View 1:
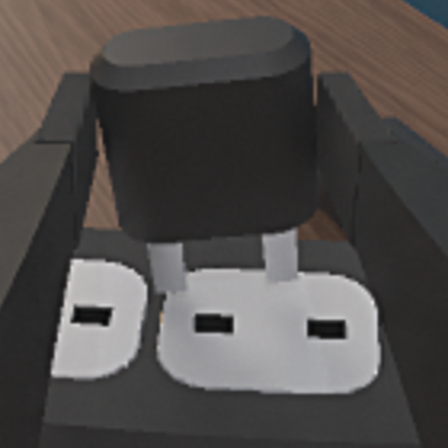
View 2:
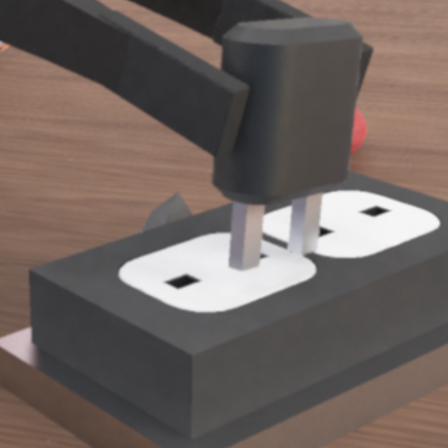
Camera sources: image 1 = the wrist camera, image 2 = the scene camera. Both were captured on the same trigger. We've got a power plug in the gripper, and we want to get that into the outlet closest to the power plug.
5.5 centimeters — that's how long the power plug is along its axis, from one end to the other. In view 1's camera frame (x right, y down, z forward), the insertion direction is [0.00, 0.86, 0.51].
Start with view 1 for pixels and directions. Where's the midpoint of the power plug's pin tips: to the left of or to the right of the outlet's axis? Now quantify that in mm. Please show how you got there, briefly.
Tip at (226, 282), outlet at (270, 326)
Gap along the axis ≈ 2.8 mm
Pushed straight in, it lands at (226, 292)
Its miss has a component of 46.1 px to the left
Scale that way ≈ 5.08 px/mm
Offset = 46.1 / 5.08 = 9.1 mm
Final answer: Left, 9.1 mm
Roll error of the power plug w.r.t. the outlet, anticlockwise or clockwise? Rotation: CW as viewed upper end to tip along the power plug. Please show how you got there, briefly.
Across its tip, its midline runs from (156, 288) to (297, 275)
Matched to the outlet, that would run from (156, 284) to (298, 279)
So it's rolled about 5° anticlockwise
Final answer: Anticlockwise
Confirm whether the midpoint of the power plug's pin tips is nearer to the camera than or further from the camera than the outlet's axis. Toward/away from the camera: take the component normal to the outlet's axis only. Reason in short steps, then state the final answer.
View 1: tip at (226, 282), outlet at (270, 326)
View 2: tip at (273, 260), outlet at (216, 268)
Let g be the gap along the axis, d the offset away from view 1's camera, and s the offset to the right in view 1
s ≈ -9.1 mm
In view 1 it looks 8.1 mm out along the axis: 0.73 g + 0.69 d + 0.02 s = 8.1
In view 2 it looks 2.5 mm out along the axis: 0.91 g - 0.29 d - 0.29 s = 2.5
Solving: g = 2.7 mm, d = 9.1 mm
Final answer: Further
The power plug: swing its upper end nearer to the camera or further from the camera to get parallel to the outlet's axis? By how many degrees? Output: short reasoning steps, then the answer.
Tip at (226, 282)
50 mm back along its center line: (200, 67)
If it were straight, that would be at (236, 61)
The difference has a component of 5.9 px nearer to the camera
At about 2.85 px/mm, that's 5.9 / 2.85 = 2.1 mm
Its upper end leans asin(2.1 / 50) = 2° that way, so its tip points further from the camera
Final answer: Further, 2°
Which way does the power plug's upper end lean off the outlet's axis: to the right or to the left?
Left
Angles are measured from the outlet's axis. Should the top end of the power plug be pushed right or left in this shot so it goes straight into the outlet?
Right.
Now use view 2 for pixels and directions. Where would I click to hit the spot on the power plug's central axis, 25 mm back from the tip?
(283, 155)
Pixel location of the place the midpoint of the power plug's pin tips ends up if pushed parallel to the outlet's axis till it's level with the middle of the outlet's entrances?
(273, 271)
